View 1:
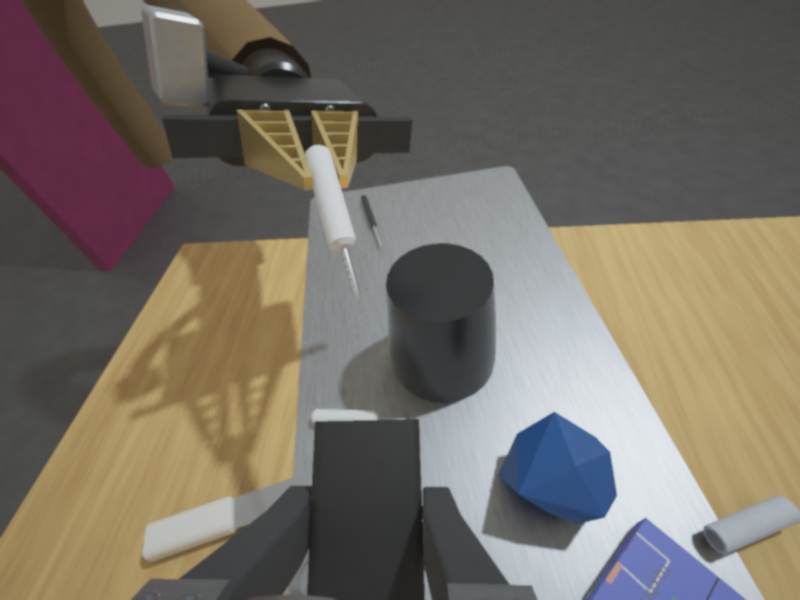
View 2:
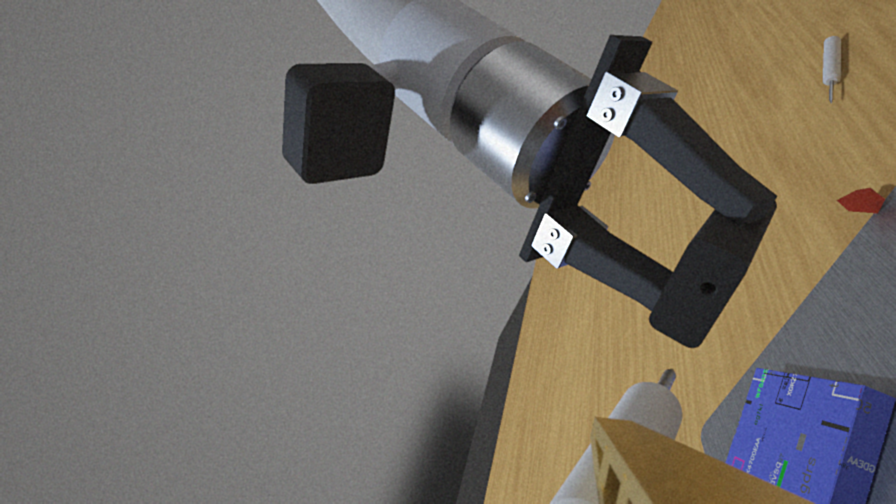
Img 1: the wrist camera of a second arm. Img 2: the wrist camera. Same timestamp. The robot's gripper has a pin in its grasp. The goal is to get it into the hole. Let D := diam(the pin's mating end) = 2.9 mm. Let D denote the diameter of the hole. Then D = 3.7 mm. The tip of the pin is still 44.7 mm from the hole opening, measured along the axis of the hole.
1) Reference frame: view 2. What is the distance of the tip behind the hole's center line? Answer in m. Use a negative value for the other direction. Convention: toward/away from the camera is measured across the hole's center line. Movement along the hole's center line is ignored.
0.0004
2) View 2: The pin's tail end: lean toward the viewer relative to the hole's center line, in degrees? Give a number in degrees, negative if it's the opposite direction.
16
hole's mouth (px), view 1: (356, 420)
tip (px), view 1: (359, 302)
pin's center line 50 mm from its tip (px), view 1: (329, 197)
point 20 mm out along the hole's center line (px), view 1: (357, 364)
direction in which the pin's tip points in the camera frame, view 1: [0.29, 0.91, -0.28]
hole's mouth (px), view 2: (708, 289)
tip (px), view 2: (672, 369)
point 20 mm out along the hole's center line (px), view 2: (692, 318)
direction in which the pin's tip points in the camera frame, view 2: [0.49, -0.11, 0.87]
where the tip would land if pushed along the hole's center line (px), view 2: (714, 292)
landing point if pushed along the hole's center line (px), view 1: (357, 420)
